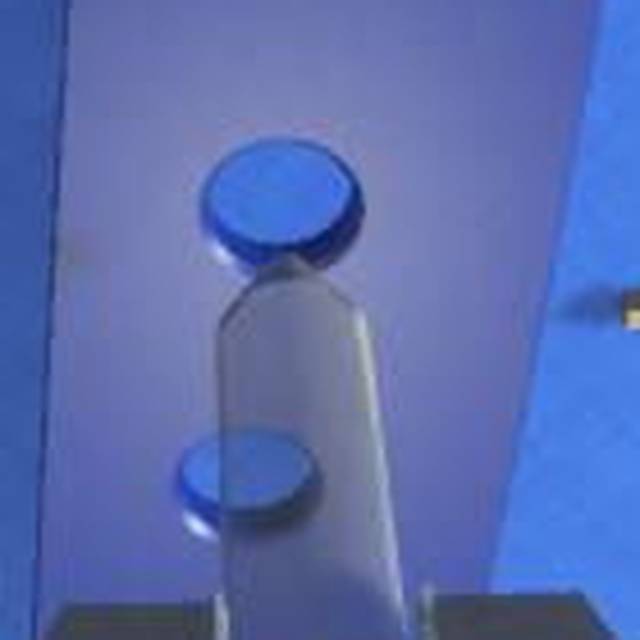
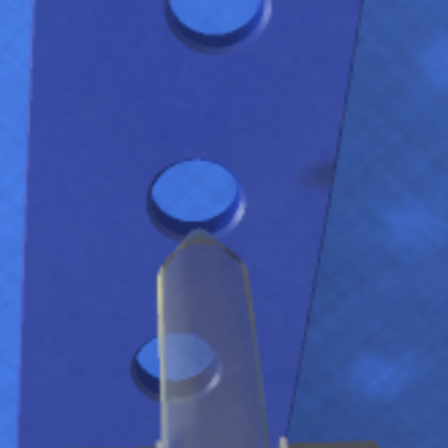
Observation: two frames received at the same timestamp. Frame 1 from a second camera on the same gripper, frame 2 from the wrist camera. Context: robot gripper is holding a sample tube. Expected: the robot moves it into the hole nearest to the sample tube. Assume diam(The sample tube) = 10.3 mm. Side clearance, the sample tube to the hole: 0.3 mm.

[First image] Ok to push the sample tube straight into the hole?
Yes. It's lined up and straight, so slide it straight in.
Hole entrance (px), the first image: [281, 211]
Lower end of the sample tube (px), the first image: [285, 268]
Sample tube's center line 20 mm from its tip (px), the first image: [299, 441]
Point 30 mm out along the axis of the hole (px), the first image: [302, 462]
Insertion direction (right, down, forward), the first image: [-0.01, -0.51, 0.86]
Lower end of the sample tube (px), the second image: [199, 237]
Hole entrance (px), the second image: [195, 202]
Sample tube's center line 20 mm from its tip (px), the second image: [207, 340]
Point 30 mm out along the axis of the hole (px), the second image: [208, 351]
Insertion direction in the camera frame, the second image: [-0.01, -0.51, 0.86]
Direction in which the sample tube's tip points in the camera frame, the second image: [-0.01, -0.51, 0.86]
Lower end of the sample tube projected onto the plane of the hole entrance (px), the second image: [196, 203]
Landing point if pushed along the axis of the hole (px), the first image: [280, 210]
